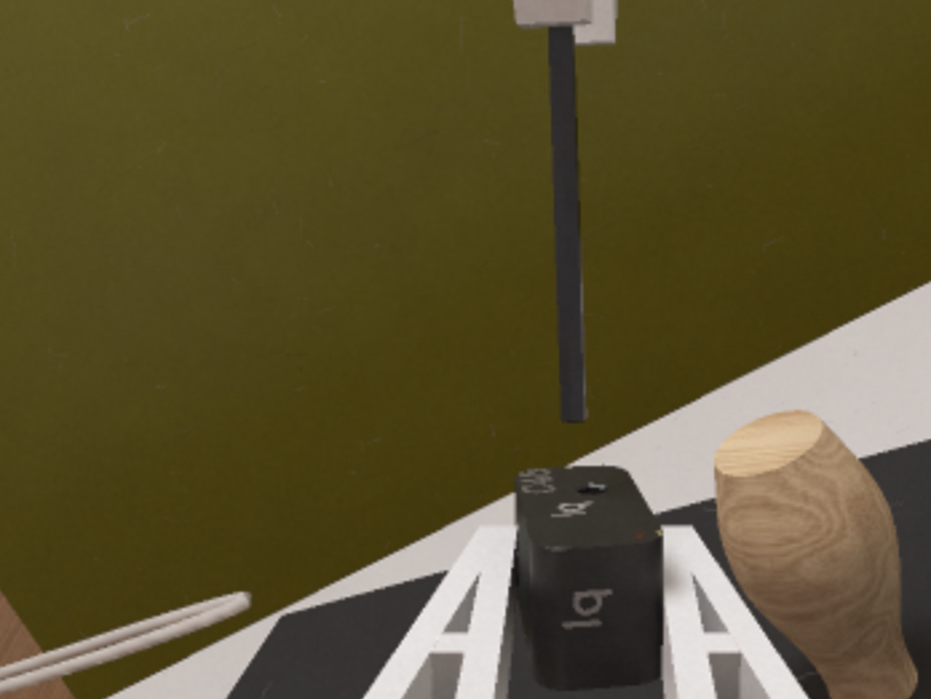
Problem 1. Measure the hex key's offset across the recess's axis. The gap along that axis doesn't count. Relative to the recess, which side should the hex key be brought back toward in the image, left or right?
Right

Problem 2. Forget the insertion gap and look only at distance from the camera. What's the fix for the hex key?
Move it away from the camera.

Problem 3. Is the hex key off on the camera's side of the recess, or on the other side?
the camera's side

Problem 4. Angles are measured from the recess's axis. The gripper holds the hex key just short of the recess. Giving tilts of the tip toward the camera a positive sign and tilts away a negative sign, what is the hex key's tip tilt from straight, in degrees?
+4°
